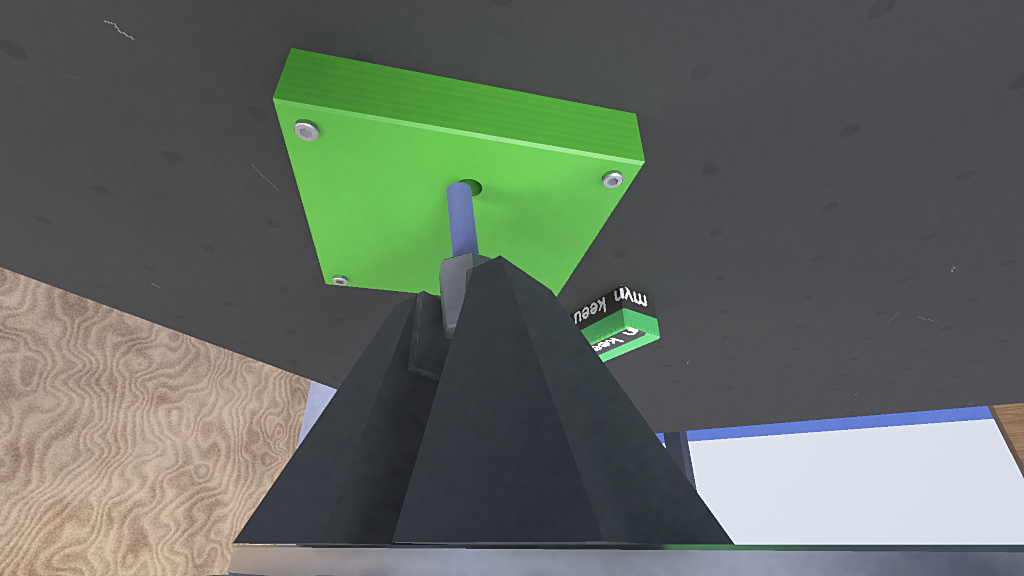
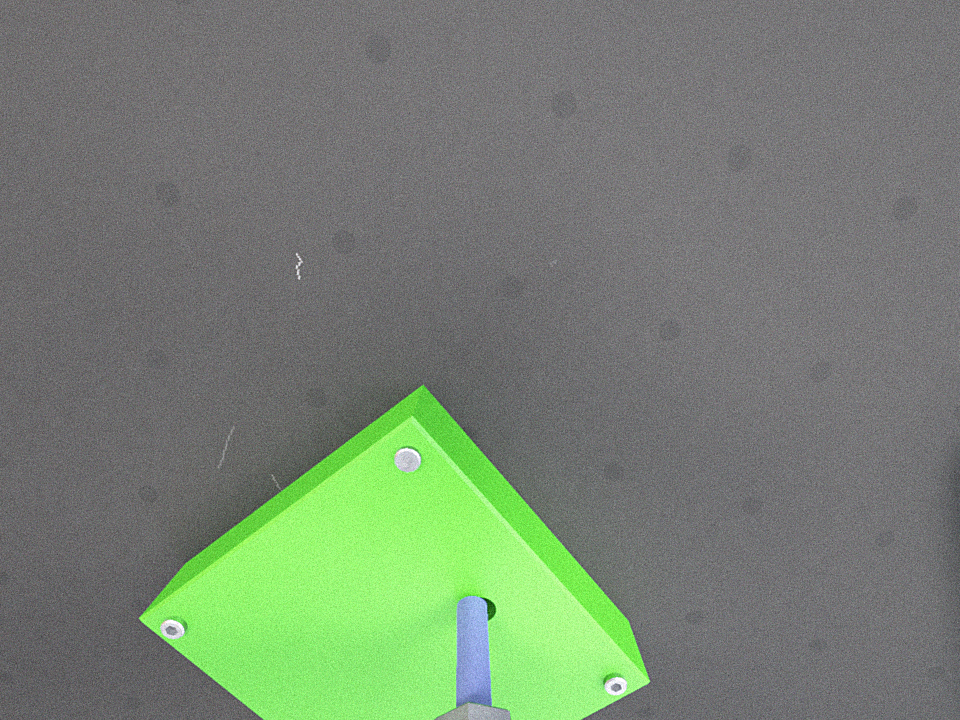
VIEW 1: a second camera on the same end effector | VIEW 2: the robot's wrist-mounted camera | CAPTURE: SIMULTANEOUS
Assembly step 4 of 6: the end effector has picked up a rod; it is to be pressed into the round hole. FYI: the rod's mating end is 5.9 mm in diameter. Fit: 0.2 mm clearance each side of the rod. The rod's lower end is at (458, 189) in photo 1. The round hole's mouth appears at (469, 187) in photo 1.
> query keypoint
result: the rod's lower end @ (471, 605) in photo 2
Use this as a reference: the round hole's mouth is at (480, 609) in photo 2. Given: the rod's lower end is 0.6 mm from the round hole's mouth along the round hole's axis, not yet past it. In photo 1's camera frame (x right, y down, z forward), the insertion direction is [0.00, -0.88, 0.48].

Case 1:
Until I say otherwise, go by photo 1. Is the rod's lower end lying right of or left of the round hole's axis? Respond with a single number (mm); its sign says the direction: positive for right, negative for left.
-2.5
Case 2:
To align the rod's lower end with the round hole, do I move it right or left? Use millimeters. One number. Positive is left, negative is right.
-2.5
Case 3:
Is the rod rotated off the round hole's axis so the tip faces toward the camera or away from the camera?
Toward
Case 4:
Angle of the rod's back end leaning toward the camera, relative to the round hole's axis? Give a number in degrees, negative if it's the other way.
-4
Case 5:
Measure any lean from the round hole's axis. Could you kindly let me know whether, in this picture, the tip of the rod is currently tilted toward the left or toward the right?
The tip is tilted toward the left.
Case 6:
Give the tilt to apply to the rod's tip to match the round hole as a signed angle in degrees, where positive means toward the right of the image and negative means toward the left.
+8°
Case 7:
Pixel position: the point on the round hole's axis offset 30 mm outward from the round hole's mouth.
(462, 299)
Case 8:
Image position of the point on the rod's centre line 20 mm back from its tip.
(466, 264)
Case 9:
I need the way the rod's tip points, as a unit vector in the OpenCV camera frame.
[-0.14, -0.91, 0.39]
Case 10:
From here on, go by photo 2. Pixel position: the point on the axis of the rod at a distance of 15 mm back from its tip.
(473, 686)
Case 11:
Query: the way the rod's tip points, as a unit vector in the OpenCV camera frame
[-0.04, -0.45, 0.89]
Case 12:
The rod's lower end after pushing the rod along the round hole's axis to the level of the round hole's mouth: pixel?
(471, 602)
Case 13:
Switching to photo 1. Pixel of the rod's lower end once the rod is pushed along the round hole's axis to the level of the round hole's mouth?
(458, 187)
